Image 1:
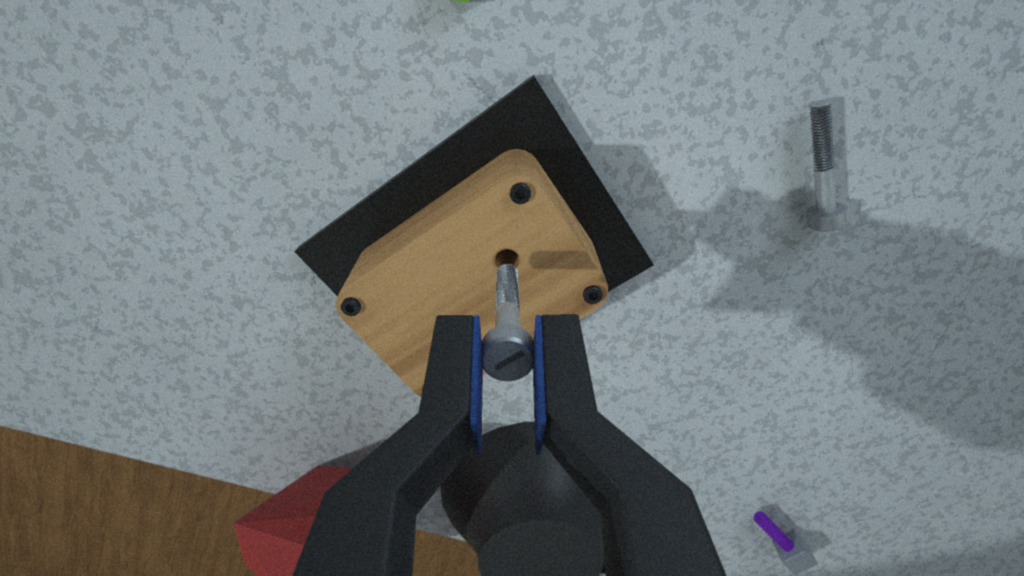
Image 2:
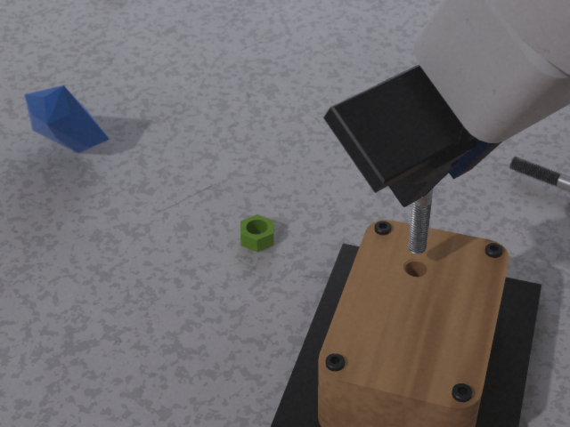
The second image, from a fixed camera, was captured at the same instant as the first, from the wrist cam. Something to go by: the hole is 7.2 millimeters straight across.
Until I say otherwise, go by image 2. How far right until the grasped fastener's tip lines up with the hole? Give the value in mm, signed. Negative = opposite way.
0
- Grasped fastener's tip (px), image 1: (507, 273)
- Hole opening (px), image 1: (507, 261)
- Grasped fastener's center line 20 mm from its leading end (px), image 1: (507, 310)
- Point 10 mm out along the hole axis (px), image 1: (507, 277)
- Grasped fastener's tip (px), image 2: (417, 248)
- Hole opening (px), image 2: (416, 267)
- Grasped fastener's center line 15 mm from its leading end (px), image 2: (420, 214)
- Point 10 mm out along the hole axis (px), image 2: (418, 245)
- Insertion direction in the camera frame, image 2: [0.02, 0.74, 0.68]
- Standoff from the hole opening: 8 mm
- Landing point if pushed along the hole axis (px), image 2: (415, 266)
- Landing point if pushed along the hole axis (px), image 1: (507, 259)
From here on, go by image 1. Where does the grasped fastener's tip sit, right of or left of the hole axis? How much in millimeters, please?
0 mm
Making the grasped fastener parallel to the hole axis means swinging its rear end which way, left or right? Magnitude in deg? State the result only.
0°
